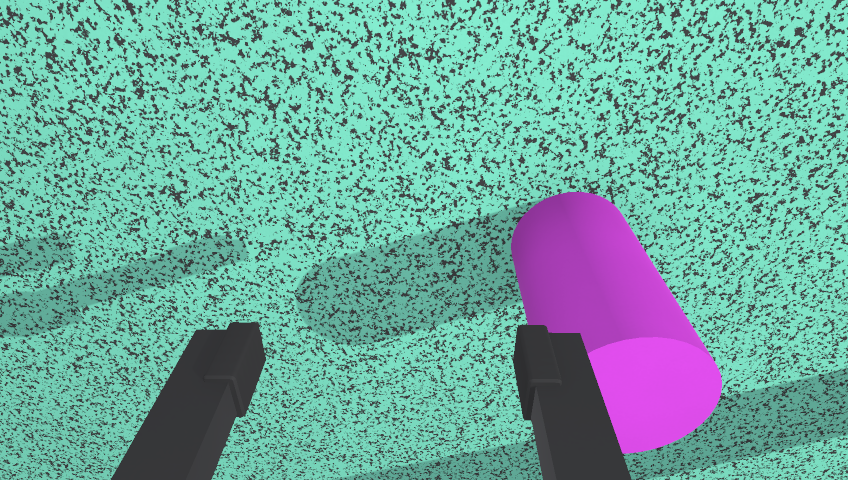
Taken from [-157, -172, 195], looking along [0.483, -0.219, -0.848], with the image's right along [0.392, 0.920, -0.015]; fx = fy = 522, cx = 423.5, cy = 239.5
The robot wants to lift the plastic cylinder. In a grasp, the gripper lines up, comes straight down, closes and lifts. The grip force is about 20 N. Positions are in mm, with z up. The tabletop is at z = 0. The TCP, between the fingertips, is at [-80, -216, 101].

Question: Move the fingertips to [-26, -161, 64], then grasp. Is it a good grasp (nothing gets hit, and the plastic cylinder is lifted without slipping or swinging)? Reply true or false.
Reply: true
